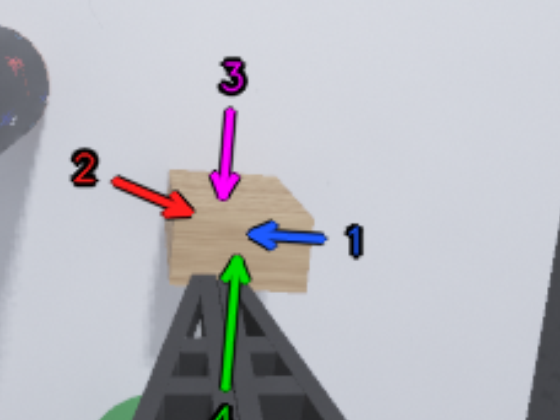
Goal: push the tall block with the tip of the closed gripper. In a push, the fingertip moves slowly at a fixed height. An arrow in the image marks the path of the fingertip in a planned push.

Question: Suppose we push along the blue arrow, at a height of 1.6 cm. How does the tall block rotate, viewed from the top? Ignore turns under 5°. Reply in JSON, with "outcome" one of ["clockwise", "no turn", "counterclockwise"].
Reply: {"outcome": "clockwise"}
